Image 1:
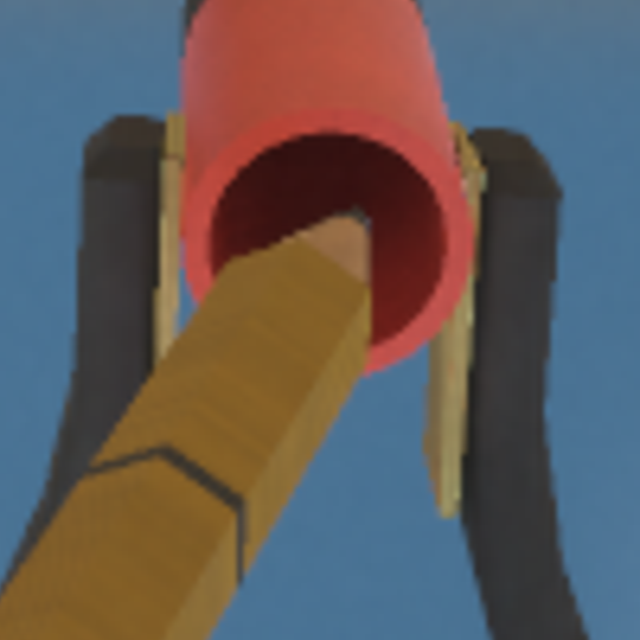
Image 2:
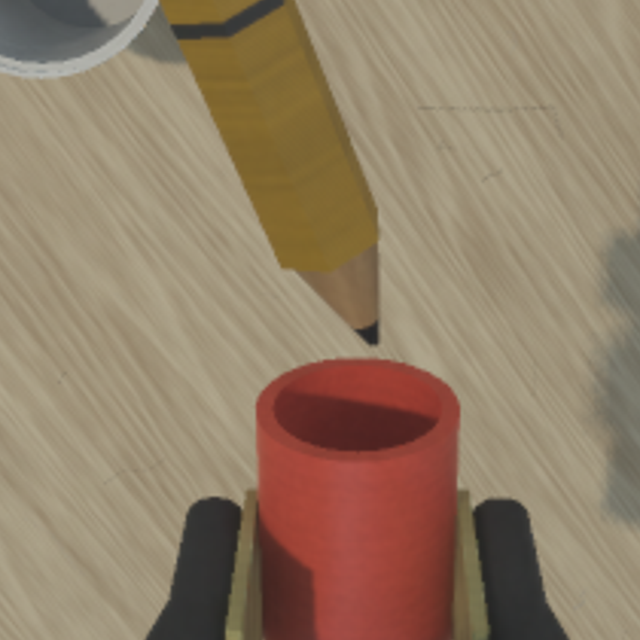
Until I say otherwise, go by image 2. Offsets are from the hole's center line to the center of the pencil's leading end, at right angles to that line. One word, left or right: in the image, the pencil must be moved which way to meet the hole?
left
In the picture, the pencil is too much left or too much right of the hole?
Too much right
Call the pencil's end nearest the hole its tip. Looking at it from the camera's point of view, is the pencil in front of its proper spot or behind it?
behind
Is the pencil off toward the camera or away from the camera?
away from the camera
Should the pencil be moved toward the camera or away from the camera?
toward the camera
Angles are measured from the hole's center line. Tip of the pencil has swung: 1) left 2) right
2
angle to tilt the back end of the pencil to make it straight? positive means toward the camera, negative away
-11°
